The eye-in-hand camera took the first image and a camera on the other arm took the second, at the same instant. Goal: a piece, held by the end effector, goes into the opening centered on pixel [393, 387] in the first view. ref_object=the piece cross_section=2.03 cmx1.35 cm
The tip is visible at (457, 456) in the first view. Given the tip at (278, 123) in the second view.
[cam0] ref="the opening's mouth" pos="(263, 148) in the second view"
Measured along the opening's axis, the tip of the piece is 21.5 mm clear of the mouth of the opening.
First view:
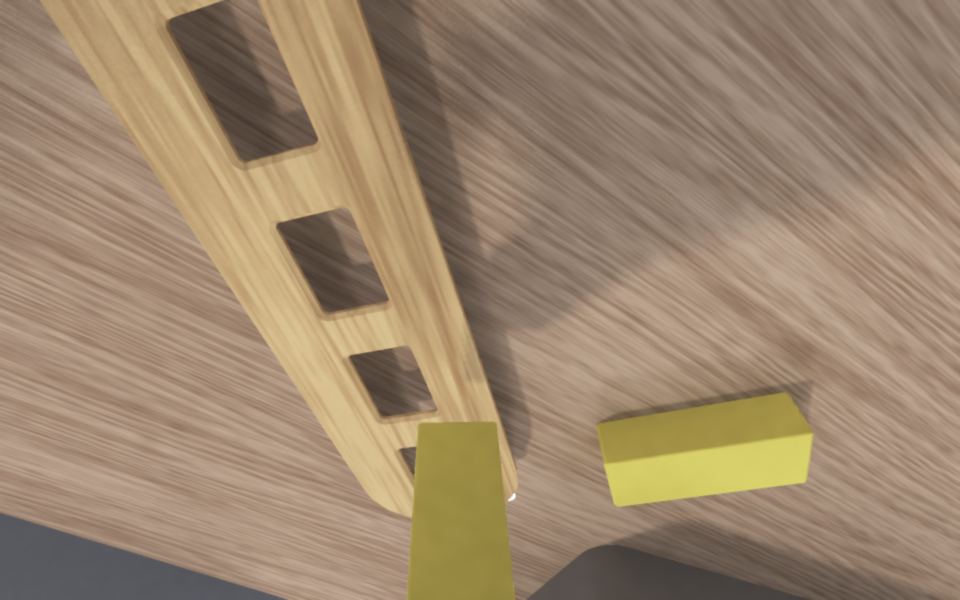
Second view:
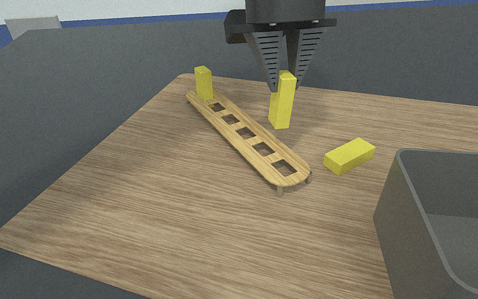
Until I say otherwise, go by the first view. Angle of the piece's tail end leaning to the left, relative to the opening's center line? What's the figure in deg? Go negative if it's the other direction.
-4

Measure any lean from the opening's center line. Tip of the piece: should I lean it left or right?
Right.

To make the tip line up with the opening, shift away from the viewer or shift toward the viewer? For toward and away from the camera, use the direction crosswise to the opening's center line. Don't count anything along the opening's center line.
Away

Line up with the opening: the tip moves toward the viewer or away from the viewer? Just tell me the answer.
Away

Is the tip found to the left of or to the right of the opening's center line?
Right

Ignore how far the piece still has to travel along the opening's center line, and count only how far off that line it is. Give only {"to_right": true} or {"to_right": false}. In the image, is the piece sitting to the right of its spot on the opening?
{"to_right": true}

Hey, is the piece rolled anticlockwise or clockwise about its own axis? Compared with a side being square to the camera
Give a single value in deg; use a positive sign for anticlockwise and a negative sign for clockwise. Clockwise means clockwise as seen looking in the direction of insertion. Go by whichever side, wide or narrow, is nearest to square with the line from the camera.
-1

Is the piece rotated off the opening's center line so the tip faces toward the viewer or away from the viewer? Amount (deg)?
Away, 2 deg

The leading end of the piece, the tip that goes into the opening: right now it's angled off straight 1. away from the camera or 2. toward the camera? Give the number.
1

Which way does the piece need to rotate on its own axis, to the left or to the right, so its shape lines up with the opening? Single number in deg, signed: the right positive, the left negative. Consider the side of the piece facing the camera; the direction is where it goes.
-16
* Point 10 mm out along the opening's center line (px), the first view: (385, 422)
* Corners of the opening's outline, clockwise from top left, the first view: (345, 358), (408, 347), (438, 414), (380, 422)
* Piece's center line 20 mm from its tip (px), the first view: (459, 567)
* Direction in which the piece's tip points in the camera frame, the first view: [-0.04, -0.58, 0.81]
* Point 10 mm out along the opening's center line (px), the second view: (263, 139)
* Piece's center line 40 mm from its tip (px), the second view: (283, 83)
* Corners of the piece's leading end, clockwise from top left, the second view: (268, 119), (280, 118), (287, 128), (275, 129)
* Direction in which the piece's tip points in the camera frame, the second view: [-0.05, 0.82, 0.57]
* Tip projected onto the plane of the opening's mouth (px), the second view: (276, 142)
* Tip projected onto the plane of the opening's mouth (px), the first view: (463, 373)
